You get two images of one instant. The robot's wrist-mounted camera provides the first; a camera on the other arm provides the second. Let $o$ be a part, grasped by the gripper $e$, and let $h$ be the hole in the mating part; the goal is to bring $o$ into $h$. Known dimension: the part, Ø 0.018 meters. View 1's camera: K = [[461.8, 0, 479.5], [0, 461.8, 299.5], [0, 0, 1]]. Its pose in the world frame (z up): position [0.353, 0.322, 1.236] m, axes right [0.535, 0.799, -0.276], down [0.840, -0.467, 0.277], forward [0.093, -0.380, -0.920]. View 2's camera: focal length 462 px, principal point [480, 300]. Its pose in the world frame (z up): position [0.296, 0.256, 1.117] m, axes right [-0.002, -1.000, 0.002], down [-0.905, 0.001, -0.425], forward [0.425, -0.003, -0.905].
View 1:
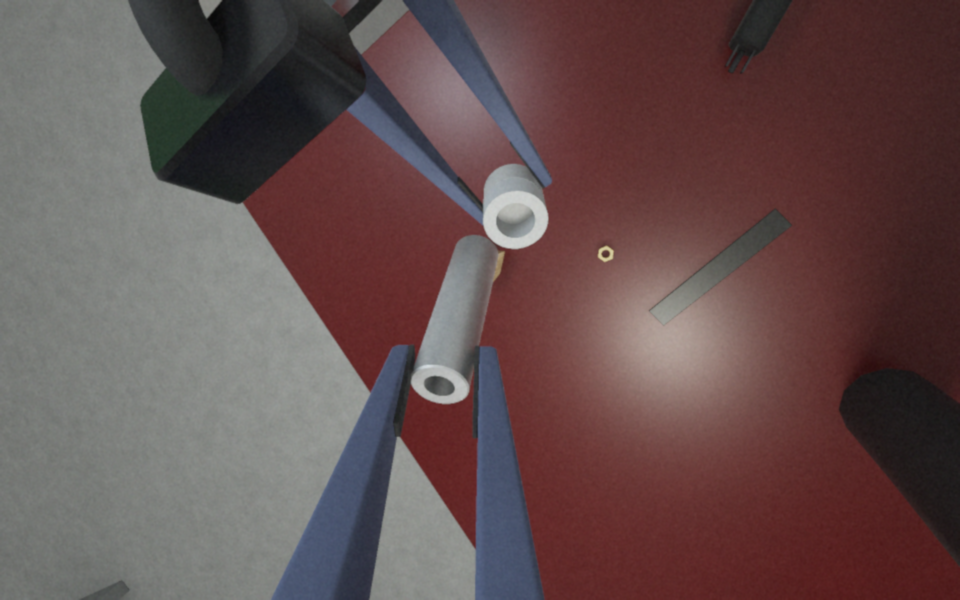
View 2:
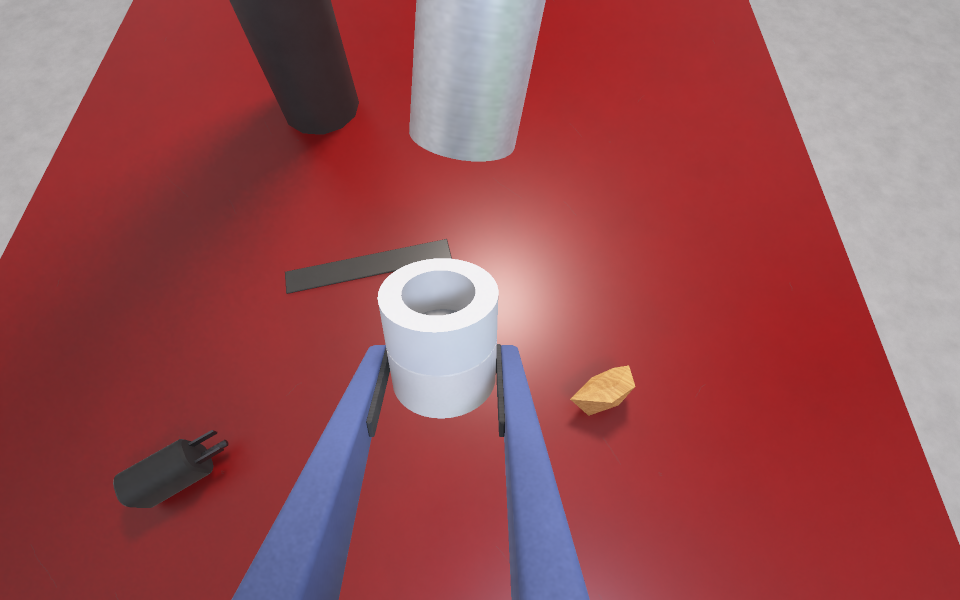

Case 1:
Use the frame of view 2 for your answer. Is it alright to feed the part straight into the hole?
No. Swing the part's tail end 8° left and 3° farther from the camera, pivoting on its tip. Move the part 6.6 mm left and 21.1 mm farther from the camera. Then slide it straight in.
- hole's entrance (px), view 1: [515, 221]
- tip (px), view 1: [476, 253]
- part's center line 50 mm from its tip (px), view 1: [451, 342]
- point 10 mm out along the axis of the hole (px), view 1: [516, 230]
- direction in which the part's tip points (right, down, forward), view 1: [0.16, -0.66, 0.74]
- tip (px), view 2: [462, 137]
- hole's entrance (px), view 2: [438, 291]
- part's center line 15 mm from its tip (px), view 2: [475, 38]
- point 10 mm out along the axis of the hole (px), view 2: [436, 260]
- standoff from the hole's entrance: 48.8 mm
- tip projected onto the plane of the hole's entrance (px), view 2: [467, 344]
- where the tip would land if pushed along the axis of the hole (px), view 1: [478, 199]

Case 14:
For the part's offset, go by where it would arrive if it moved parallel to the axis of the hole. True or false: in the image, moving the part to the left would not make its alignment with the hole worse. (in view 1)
False

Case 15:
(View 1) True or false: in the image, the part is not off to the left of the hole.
False

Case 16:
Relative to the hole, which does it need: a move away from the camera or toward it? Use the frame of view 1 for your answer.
away
